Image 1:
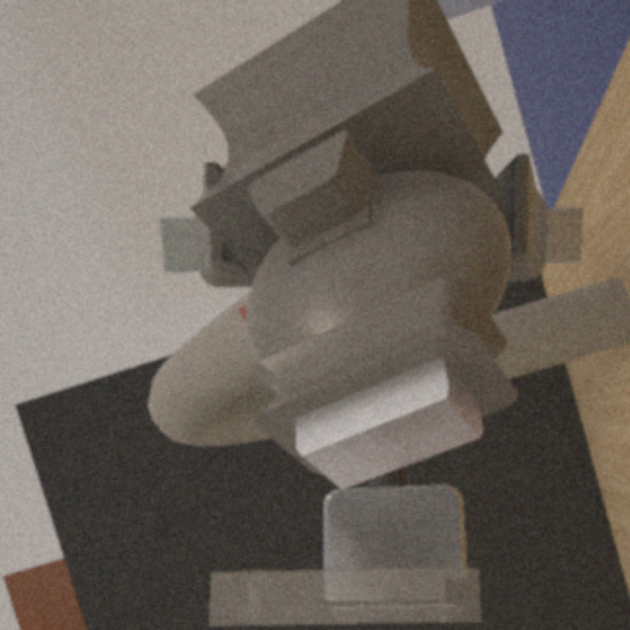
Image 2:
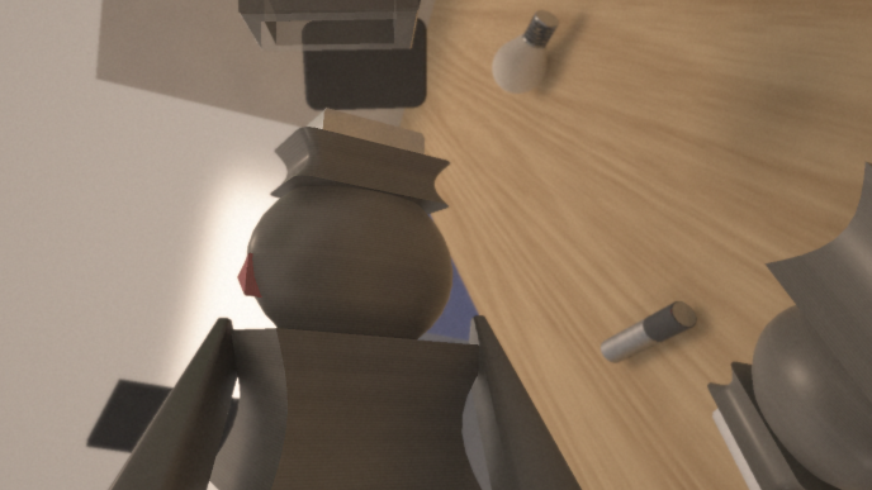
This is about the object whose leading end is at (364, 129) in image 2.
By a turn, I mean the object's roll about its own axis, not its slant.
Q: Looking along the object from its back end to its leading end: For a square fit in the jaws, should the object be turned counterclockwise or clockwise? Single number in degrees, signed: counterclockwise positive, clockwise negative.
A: +28
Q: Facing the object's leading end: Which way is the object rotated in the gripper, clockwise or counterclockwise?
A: counterclockwise
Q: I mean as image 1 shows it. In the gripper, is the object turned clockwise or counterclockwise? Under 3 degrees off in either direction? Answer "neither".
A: counterclockwise
